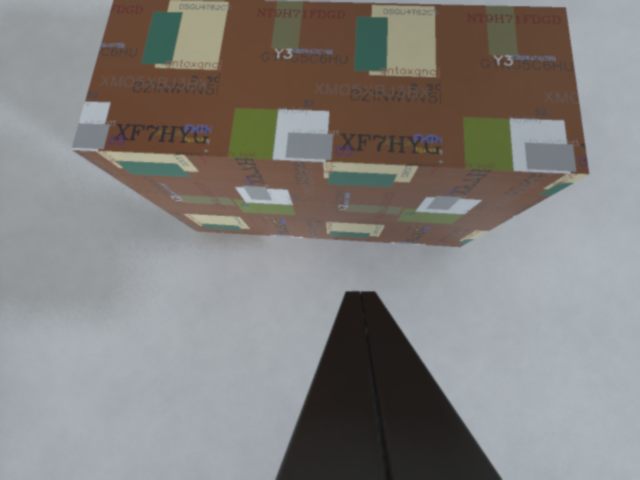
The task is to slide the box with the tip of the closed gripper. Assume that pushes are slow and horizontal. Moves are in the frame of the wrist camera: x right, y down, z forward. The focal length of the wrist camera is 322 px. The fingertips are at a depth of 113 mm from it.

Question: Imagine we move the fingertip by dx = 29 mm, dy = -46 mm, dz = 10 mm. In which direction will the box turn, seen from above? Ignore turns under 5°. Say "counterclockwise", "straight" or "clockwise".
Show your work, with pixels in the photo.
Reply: The push goes from (359, 297) to (432, 171).
In the photo, it goes mostly up.
The center of mass is at (328, 151). Projected to the push's height, it's at (328, 162).
The push's line passes right of the center of mass.
Pushing up, right of the center of mass, turns it counterclockwise.
Answer: counterclockwise

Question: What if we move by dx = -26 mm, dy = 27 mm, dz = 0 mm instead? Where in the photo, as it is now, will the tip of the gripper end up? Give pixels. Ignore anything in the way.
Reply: (286, 374)
